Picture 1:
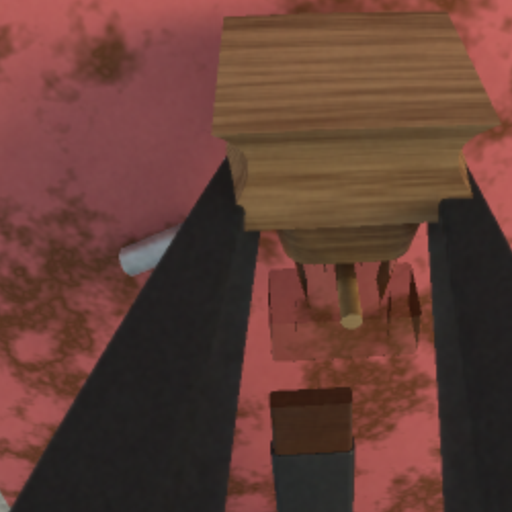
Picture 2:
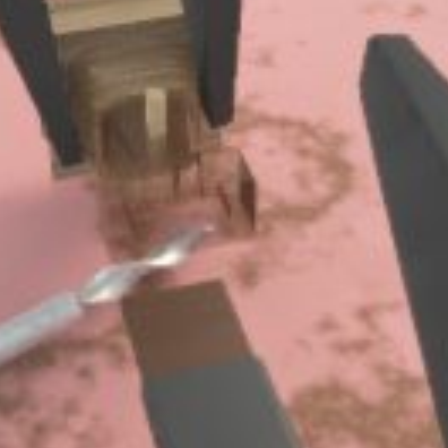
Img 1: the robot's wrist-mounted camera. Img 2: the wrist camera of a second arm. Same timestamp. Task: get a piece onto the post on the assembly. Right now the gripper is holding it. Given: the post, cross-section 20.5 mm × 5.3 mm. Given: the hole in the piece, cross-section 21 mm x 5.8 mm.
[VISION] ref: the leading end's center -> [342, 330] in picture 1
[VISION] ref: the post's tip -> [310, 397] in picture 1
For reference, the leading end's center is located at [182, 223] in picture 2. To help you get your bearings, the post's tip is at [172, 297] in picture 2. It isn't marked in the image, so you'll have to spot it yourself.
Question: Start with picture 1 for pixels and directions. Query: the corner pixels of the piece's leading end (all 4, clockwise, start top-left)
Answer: [270, 307], [407, 300], [418, 354], [272, 362]

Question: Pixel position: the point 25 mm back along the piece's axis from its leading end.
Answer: [343, 248]

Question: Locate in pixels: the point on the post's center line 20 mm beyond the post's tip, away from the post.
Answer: [308, 342]

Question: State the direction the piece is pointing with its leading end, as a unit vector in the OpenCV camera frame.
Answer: [-0.01, 0.80, 0.60]

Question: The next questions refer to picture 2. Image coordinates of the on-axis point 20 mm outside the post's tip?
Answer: [148, 231]

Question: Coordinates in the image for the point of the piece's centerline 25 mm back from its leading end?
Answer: [155, 154]

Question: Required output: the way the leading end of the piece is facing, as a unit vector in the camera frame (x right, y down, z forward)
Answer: [0.18, 0.54, -0.82]

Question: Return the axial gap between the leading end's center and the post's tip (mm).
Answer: 22 mm

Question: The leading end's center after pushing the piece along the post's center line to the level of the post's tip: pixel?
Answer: [211, 294]

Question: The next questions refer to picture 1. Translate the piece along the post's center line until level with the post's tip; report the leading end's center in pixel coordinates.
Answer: [342, 391]

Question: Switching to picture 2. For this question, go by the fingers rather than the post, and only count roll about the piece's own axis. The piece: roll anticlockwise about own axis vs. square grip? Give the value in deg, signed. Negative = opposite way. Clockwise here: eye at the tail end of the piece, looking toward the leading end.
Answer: 6

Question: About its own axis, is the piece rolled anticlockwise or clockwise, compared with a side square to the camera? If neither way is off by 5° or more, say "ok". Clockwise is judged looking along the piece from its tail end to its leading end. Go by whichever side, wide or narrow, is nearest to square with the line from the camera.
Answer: Anticlockwise

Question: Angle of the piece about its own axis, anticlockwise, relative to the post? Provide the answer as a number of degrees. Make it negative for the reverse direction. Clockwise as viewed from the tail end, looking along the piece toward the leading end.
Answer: 0

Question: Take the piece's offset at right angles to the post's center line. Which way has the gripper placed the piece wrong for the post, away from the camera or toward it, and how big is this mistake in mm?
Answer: Away from the camera, 3 mm.

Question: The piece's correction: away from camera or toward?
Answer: Toward the camera.
